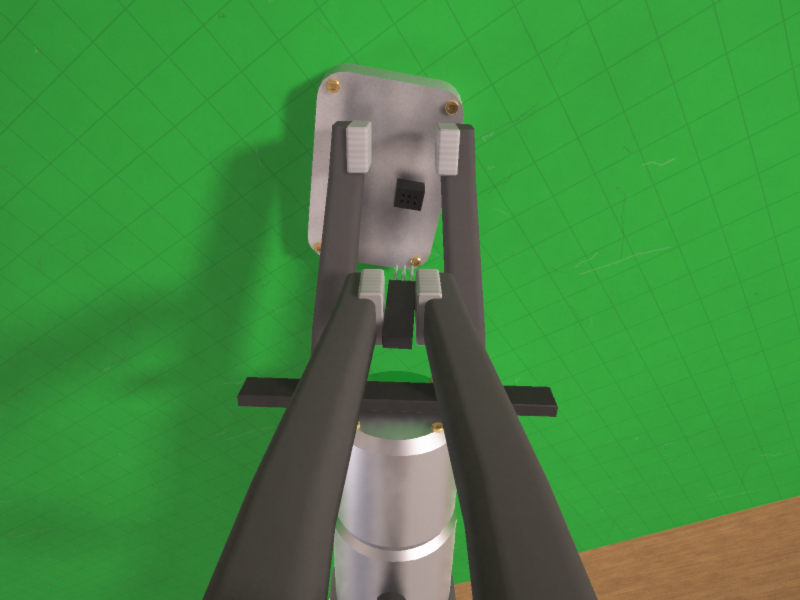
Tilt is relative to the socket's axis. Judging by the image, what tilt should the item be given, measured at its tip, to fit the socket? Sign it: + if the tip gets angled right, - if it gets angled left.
-3°
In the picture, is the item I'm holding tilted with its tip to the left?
No
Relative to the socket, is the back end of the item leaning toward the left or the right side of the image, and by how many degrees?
Toward the left side, 3 degrees
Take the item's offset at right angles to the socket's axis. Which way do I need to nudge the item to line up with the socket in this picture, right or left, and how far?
Right, 1.5 mm
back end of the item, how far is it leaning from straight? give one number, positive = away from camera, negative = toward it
+9°
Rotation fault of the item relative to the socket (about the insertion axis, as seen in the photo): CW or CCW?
CCW
